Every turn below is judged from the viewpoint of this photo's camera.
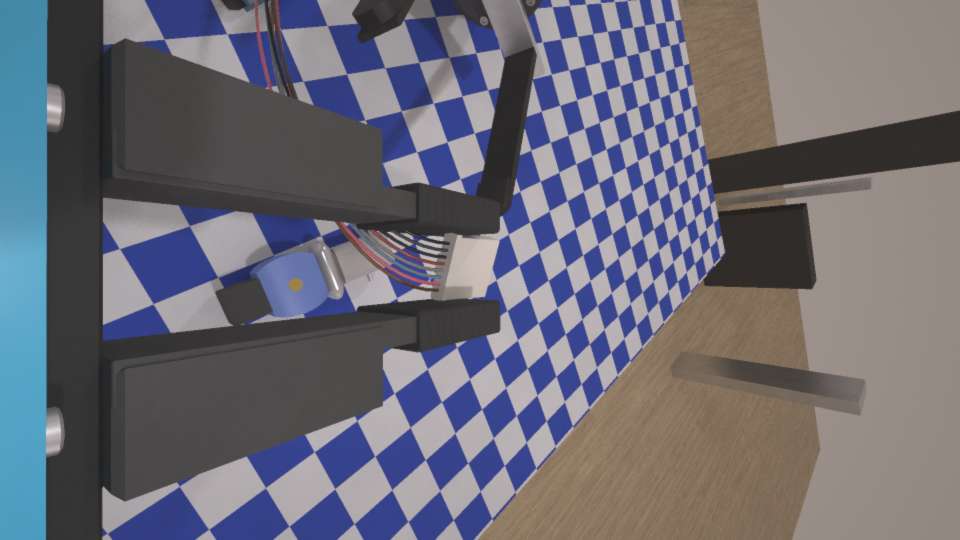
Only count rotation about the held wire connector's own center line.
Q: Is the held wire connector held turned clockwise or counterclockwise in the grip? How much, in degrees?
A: Clockwise, 19°
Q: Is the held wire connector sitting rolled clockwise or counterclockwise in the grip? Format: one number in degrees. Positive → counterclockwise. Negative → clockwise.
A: -19
